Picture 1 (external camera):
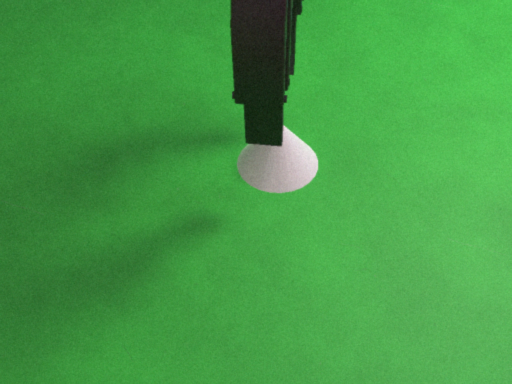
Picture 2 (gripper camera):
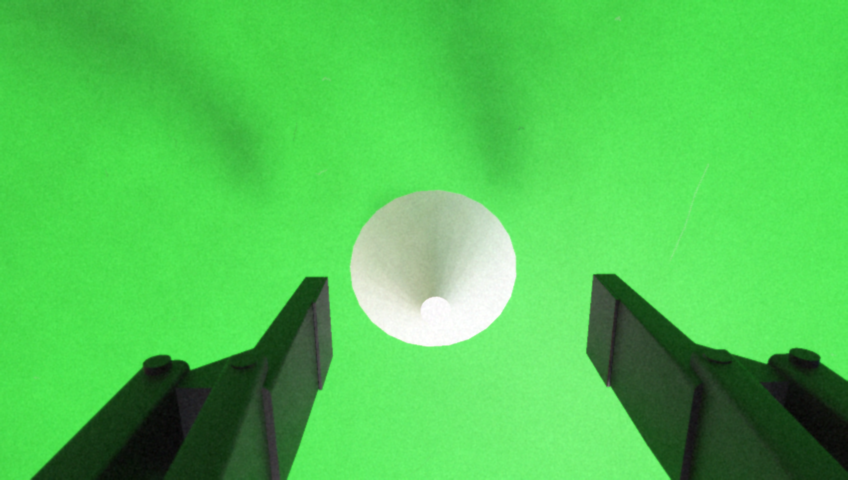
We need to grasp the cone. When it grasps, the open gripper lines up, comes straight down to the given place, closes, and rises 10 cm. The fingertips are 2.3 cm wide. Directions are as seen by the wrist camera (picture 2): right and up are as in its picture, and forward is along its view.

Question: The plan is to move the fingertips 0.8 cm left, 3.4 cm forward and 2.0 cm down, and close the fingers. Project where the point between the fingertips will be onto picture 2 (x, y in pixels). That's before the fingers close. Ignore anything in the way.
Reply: (430, 360)

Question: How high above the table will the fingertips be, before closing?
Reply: 2.3 cm

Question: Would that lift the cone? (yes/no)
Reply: no

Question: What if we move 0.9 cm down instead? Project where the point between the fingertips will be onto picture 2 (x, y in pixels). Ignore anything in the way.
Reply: (460, 348)

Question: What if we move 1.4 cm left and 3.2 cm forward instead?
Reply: (410, 301)

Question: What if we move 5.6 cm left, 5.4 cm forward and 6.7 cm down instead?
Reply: (301, 474)

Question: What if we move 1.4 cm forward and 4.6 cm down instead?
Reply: (456, 462)

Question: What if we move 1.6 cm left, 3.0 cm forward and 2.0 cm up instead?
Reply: (405, 240)

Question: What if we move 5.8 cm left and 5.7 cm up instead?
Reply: (247, 106)

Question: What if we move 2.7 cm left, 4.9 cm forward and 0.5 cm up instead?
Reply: (375, 283)
